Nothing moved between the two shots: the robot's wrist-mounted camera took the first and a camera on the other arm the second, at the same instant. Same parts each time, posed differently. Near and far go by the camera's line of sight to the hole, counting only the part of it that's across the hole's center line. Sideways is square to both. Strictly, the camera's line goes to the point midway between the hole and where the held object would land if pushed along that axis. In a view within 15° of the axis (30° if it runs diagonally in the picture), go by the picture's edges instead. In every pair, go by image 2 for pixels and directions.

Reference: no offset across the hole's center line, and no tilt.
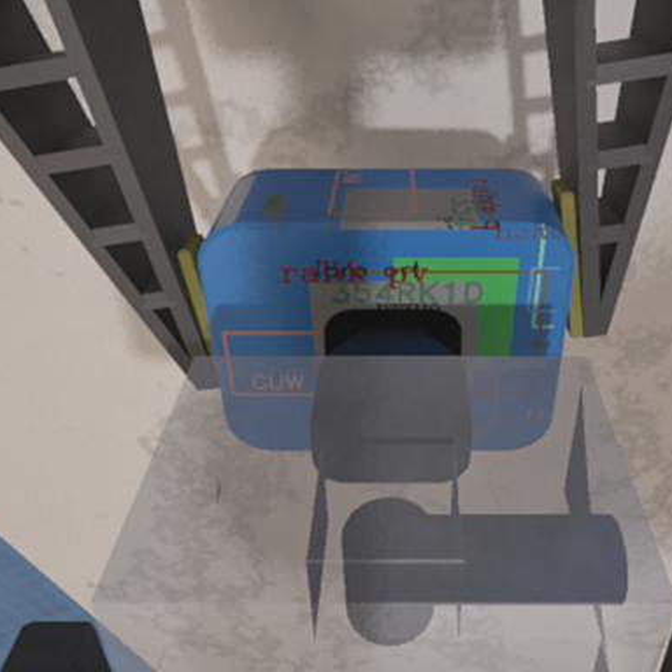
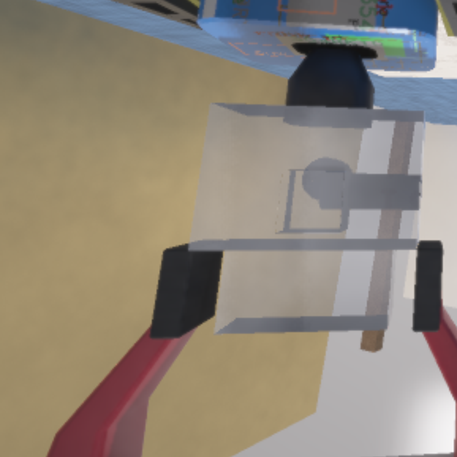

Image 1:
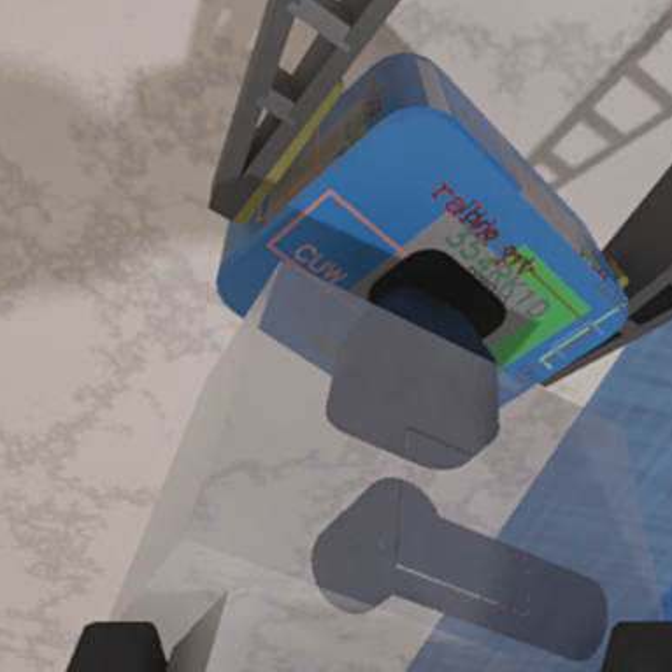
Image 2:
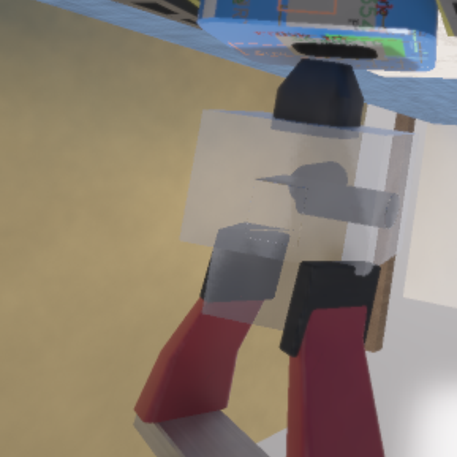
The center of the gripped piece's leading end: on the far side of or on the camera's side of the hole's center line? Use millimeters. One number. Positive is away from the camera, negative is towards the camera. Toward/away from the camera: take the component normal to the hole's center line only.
2
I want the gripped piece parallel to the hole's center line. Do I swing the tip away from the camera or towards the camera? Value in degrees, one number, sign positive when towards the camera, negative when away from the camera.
-9
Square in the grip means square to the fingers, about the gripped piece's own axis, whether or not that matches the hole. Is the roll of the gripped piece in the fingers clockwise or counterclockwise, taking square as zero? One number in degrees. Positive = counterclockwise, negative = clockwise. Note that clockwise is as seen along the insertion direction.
-31
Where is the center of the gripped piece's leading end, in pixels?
(327, 62)
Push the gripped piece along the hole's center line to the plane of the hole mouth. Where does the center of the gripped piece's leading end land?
(328, 52)

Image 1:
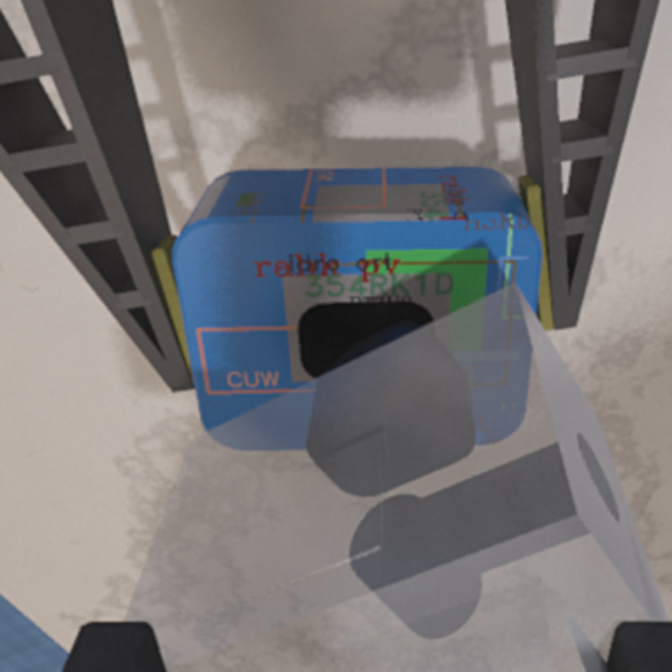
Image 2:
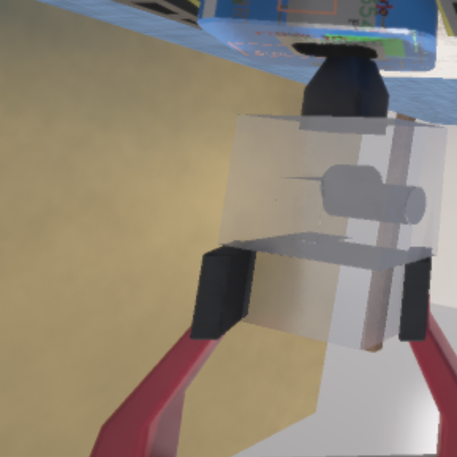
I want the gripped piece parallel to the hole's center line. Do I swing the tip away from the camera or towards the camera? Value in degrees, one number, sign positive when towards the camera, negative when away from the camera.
-3
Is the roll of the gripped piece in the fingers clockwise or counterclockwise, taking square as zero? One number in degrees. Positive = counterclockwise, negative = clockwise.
31
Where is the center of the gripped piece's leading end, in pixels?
(351, 60)
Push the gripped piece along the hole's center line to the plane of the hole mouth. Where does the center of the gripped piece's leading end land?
(351, 52)

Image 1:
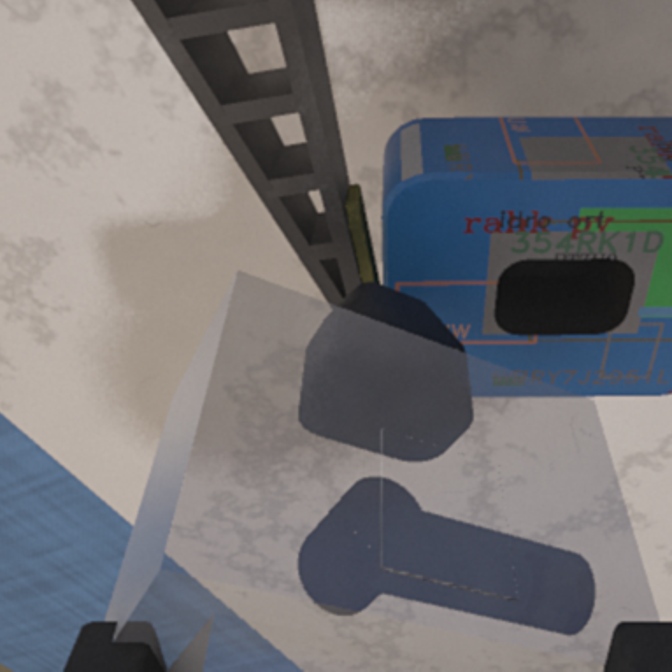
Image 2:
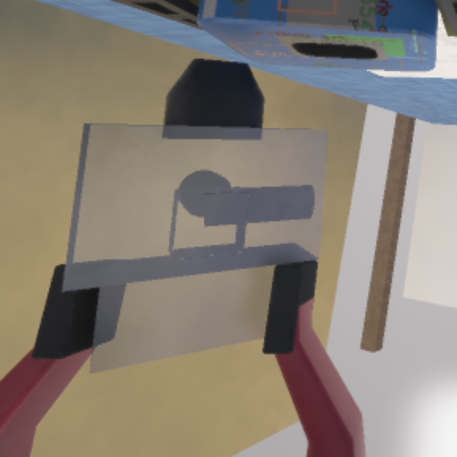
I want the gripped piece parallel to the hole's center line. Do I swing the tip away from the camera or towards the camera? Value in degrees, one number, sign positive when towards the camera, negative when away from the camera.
-5
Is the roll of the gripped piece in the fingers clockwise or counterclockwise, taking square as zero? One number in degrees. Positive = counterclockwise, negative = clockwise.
-29
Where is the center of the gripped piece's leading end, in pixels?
(220, 62)
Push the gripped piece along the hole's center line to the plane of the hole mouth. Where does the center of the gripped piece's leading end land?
(223, 43)

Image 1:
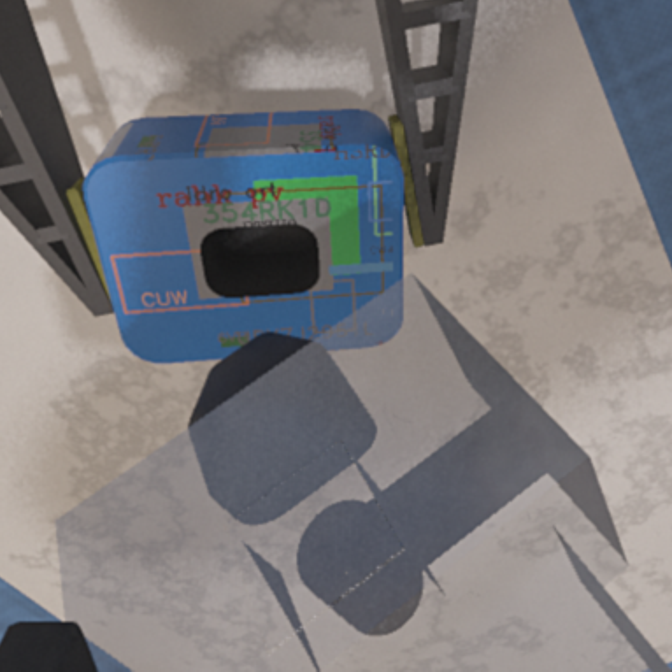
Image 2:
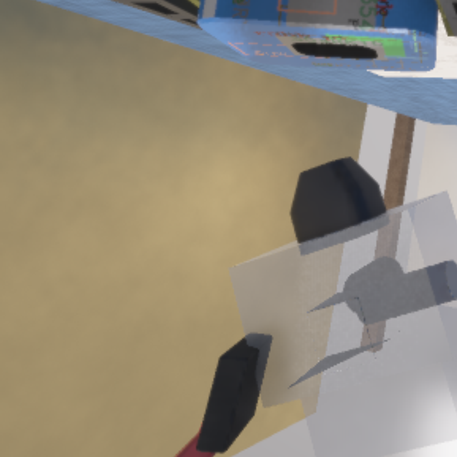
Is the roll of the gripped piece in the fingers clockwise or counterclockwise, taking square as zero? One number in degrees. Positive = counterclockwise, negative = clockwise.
23
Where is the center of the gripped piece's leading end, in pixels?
(325, 164)
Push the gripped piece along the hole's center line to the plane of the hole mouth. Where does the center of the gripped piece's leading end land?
(336, 51)
